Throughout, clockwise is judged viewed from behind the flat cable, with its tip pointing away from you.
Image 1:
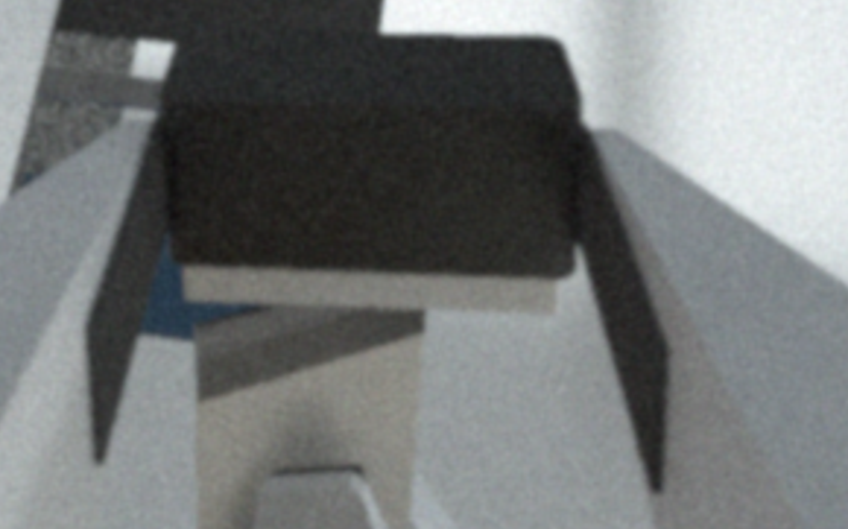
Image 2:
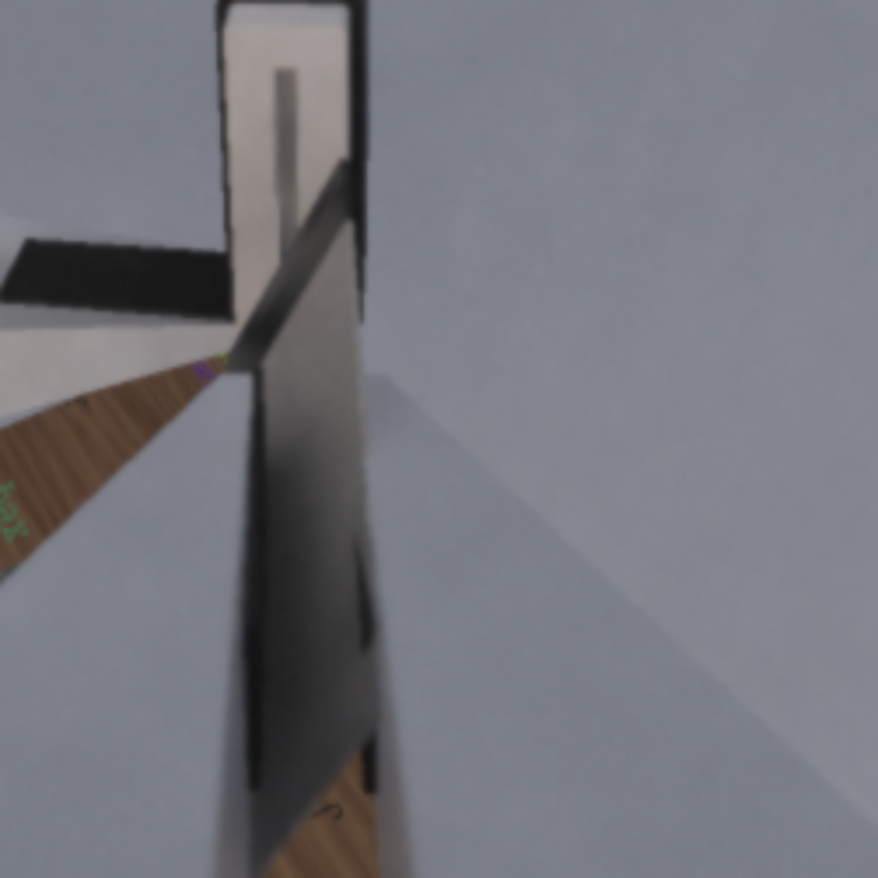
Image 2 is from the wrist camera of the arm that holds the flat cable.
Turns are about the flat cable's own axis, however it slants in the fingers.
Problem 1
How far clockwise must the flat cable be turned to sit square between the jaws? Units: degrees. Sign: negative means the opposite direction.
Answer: -26
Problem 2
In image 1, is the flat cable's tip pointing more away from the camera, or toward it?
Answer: toward
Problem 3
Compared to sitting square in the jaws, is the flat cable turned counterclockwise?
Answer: no
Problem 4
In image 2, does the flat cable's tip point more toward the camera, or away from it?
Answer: away
